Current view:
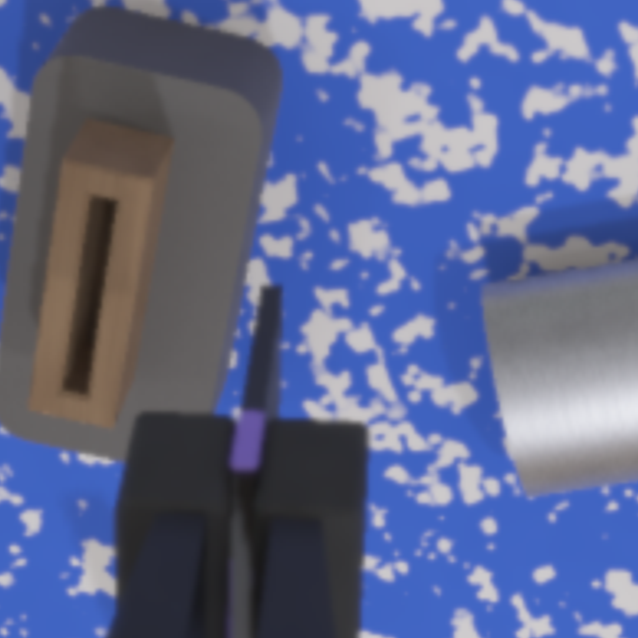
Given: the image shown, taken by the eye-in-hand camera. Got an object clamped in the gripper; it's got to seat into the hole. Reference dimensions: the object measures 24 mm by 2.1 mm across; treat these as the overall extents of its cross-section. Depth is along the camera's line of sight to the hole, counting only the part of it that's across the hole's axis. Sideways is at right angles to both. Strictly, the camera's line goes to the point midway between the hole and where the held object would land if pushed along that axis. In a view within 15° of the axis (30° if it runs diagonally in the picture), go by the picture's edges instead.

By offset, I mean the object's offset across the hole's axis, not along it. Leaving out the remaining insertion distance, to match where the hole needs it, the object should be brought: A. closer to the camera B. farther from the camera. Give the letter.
B
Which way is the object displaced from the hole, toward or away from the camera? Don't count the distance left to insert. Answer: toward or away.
toward
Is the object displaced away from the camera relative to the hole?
No
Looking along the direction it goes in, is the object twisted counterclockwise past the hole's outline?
Yes.
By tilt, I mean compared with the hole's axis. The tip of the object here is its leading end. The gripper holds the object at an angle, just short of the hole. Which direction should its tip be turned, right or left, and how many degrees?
Right, 4 degrees
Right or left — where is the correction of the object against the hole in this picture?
Left
